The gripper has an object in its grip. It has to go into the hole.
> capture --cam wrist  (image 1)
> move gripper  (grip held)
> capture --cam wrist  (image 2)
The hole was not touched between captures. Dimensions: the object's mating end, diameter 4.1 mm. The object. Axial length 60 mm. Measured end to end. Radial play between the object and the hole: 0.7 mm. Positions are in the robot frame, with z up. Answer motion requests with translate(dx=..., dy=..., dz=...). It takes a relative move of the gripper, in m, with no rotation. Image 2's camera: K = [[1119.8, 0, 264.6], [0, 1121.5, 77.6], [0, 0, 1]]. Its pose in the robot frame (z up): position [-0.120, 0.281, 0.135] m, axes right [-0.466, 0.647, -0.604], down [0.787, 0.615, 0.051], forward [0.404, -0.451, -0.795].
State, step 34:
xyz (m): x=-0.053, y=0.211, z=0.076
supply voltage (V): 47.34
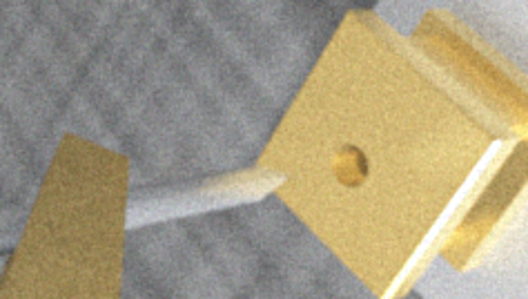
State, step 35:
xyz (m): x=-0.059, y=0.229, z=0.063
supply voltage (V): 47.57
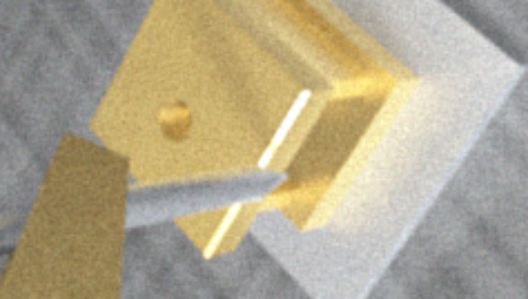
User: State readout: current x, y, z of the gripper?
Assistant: x=-0.059, y=0.229, z=0.063
